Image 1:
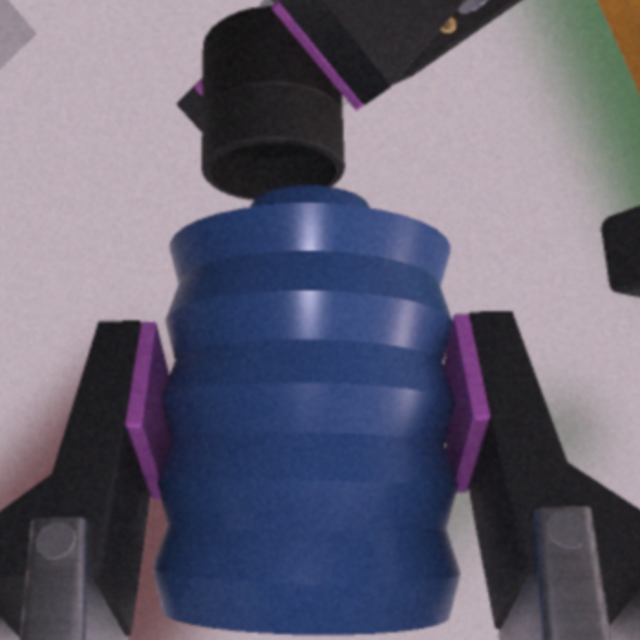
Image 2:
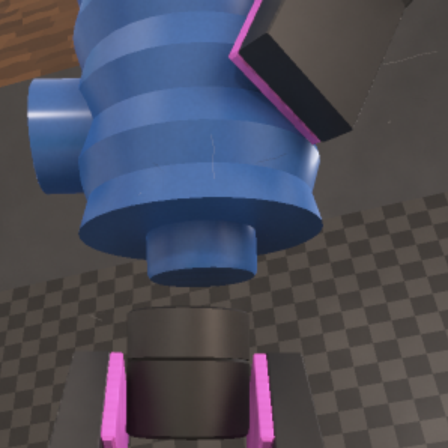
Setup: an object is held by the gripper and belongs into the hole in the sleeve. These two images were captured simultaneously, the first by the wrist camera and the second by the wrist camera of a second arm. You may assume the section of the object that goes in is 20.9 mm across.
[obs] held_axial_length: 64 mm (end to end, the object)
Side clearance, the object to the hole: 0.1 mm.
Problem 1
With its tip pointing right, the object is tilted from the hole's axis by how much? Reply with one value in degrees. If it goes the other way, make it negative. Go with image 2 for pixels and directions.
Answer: 3
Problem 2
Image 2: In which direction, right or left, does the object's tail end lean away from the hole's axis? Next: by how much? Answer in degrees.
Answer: Left, 3 deg
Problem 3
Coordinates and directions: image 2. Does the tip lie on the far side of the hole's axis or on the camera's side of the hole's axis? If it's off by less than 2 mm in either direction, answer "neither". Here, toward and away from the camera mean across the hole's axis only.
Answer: Camera's side
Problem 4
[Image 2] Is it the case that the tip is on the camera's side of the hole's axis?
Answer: Yes
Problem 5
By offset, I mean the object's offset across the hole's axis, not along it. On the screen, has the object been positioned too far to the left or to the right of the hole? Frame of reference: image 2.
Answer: It has been positioned too far to the right.
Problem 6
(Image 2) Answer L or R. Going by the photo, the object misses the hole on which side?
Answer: R
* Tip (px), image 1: (309, 209)
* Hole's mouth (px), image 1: (273, 173)
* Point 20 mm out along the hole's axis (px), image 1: (275, 286)
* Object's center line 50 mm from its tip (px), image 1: (306, 516)
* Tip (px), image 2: (202, 278)
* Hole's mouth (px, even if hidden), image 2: (188, 313)
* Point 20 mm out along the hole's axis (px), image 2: (189, 213)
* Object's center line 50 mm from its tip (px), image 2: (192, 23)
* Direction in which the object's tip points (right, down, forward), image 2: [0.04, 1.00, -0.06]
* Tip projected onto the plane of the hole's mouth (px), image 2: (202, 310)
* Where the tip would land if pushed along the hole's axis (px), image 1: (309, 175)
